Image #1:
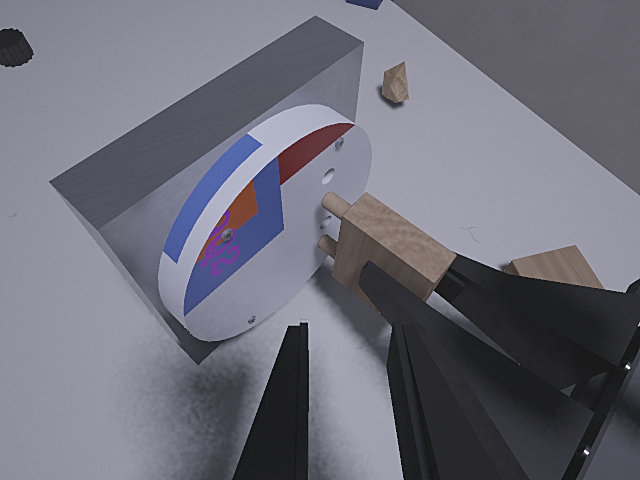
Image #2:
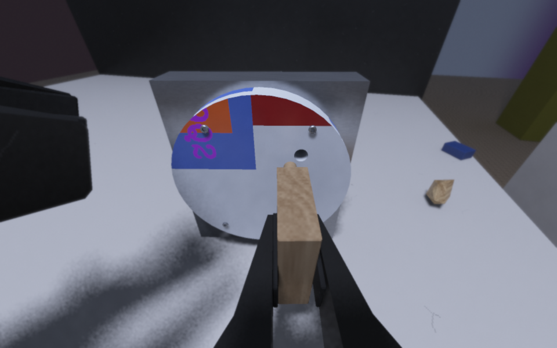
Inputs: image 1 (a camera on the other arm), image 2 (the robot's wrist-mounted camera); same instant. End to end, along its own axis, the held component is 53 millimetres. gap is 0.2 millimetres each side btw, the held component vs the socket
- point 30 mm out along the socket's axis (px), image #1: [382, 242]
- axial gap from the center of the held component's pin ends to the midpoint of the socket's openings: 3.8 mm
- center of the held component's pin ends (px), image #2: [289, 188]
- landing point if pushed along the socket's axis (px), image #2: [288, 184]
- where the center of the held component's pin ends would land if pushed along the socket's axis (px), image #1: [317, 215]
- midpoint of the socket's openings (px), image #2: [299, 178]

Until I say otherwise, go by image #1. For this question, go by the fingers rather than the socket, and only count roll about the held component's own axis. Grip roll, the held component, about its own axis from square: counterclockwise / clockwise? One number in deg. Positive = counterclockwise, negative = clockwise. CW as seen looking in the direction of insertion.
0
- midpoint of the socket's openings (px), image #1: [326, 201]
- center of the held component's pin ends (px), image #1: [323, 220]

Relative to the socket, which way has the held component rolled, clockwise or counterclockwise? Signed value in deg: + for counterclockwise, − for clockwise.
0

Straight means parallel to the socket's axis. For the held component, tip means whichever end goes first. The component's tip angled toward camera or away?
toward

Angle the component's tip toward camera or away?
away
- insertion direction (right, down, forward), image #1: [-0.74, -0.58, 0.34]
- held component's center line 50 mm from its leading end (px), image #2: [295, 271]
